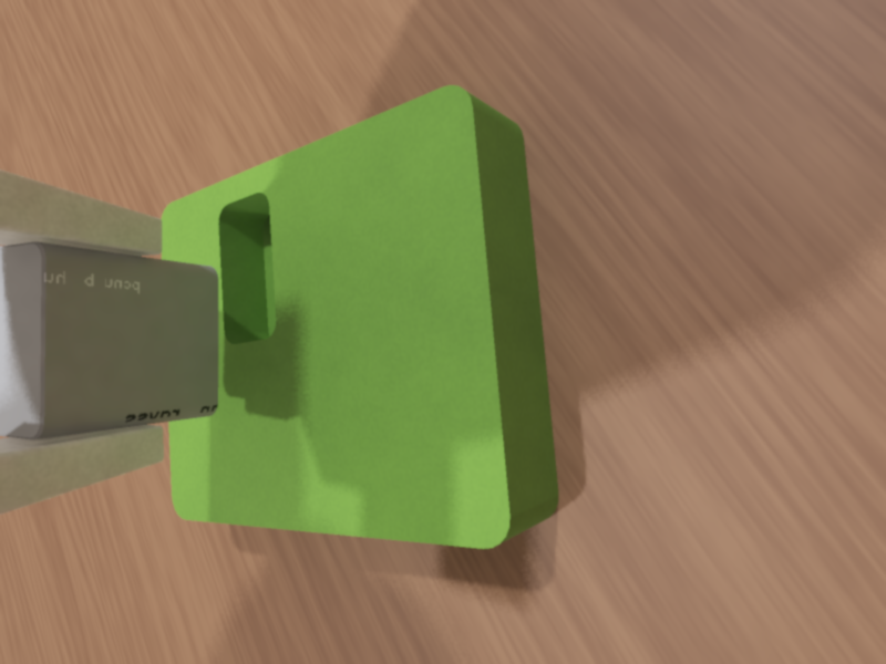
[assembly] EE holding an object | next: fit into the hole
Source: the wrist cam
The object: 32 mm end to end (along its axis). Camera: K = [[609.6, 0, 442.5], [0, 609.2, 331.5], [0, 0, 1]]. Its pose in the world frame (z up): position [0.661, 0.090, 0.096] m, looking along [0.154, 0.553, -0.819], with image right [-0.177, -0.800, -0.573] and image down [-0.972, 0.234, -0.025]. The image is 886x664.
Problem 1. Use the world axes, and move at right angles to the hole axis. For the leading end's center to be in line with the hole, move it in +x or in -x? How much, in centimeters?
+x, 1.4 cm

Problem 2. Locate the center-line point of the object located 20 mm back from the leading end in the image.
(90, 340)

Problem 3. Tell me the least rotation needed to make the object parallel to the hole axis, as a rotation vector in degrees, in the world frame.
[-7, 2, 0]

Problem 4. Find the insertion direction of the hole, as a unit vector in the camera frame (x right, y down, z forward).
[0.57, 0.03, 0.82]

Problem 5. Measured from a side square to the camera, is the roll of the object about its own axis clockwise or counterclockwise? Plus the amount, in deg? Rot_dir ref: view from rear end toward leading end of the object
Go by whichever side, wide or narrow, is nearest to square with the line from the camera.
0°

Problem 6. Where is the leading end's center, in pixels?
(191, 341)

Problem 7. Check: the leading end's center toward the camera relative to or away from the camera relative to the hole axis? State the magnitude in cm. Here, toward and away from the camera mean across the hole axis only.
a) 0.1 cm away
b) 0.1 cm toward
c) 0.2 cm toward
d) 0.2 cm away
a

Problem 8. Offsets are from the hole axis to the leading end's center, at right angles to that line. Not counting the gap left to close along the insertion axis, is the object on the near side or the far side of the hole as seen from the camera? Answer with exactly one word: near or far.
far

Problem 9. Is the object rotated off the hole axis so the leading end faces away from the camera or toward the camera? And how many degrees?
away, 7°

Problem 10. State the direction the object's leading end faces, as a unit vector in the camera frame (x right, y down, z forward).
[0.46, 0.02, 0.89]

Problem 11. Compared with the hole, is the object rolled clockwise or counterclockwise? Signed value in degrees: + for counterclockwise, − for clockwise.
-6

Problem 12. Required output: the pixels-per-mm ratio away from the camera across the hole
3.1

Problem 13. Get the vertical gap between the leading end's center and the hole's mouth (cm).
1.0 cm

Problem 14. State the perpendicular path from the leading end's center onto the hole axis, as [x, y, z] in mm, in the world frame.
[14.0, -5.5, 0.0]

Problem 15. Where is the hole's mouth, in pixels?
(245, 269)

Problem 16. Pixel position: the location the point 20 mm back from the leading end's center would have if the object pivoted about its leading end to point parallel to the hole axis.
(81, 339)

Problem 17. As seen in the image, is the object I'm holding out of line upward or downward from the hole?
downward

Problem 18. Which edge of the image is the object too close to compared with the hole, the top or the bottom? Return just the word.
bottom
